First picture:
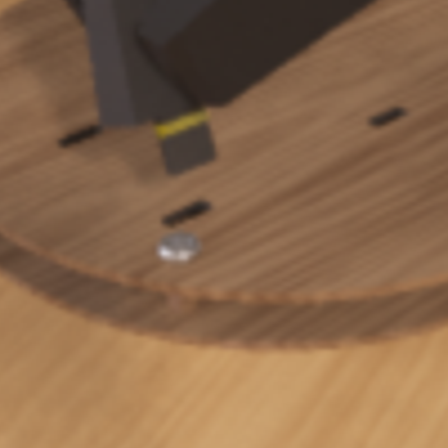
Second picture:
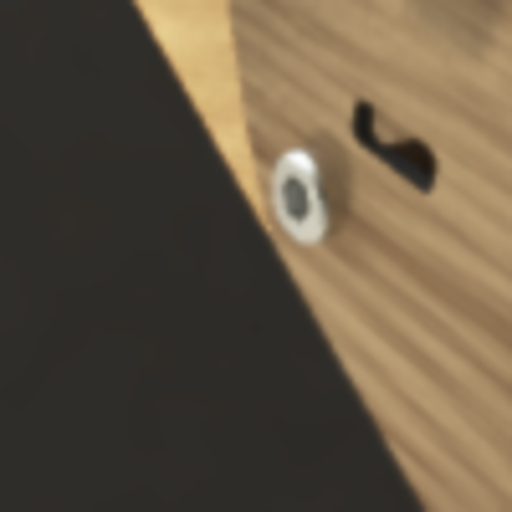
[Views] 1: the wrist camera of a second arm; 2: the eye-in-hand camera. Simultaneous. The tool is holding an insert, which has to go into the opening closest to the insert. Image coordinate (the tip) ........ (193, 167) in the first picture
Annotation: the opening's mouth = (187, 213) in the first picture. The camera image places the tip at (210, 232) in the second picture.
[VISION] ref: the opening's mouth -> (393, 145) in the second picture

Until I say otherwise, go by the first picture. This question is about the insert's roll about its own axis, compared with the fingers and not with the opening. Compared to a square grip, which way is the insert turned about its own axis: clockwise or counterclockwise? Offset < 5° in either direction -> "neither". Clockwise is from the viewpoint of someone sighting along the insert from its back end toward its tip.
neither
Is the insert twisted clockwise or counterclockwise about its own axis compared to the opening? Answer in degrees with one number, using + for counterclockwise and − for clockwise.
+1
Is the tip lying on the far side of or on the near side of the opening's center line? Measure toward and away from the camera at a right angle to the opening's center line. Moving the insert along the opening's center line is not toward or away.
near side
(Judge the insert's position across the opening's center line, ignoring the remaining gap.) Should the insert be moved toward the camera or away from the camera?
away from the camera
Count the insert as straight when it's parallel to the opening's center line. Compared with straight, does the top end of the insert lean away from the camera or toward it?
away
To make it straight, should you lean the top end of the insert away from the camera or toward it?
toward
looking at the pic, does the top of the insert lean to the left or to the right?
left
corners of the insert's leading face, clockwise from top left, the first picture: (167, 176), (208, 158), (219, 158), (176, 176)
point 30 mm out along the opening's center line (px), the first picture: (179, 45)
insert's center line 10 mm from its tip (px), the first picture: (176, 103)
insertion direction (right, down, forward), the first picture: [-0.01, 0.82, 0.57]
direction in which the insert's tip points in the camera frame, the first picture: [0.23, 0.94, 0.27]
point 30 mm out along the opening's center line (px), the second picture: (5, 228)
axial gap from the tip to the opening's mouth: 12.5 mm
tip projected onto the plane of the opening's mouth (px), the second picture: (362, 199)
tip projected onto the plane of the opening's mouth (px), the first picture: (196, 234)
